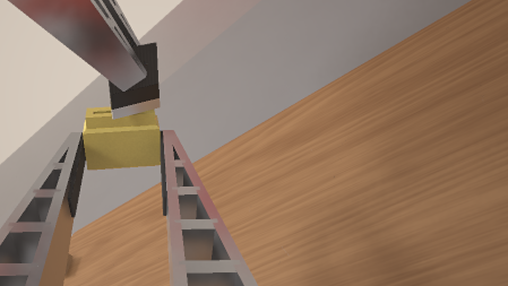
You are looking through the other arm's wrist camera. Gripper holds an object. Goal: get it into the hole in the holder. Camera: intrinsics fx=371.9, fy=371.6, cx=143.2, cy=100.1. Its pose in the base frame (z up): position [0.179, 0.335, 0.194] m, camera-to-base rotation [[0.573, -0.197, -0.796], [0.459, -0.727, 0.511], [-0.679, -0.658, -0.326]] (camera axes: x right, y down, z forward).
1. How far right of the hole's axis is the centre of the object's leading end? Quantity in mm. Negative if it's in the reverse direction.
6.2

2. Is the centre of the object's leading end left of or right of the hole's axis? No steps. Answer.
right

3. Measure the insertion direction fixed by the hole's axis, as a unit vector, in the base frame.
[-0.51, -0.41, -0.76]

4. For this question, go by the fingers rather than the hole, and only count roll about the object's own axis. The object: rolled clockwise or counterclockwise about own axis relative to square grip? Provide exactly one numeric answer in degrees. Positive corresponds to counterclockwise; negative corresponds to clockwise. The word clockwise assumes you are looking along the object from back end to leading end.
28

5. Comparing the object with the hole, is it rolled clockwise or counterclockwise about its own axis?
counterclockwise

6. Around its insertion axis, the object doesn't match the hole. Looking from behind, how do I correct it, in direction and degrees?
Clockwise by 21°

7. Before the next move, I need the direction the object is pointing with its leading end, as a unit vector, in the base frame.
[-0.48, -0.42, -0.77]

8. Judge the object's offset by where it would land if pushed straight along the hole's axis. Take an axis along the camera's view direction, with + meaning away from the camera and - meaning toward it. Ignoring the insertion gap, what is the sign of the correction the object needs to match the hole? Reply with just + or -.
+

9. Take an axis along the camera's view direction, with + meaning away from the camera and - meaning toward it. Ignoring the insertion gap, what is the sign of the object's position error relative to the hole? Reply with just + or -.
-

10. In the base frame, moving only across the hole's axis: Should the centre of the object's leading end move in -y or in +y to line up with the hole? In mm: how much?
-y, 0.9 mm

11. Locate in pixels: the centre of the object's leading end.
x=136, y=112

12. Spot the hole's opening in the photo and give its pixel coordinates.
x=120, y=110

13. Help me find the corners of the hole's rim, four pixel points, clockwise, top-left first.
x=93, y=111, x=146, y=107, x=146, y=110, x=93, y=113

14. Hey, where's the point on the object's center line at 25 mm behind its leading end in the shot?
x=131, y=49

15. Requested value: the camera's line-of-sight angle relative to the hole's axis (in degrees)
62 degrees

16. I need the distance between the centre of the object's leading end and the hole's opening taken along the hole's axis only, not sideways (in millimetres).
0.2 mm

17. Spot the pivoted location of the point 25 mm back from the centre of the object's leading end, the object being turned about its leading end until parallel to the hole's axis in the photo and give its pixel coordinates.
x=133, y=50

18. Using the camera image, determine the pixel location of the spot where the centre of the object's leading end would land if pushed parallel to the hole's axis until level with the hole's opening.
x=136, y=113
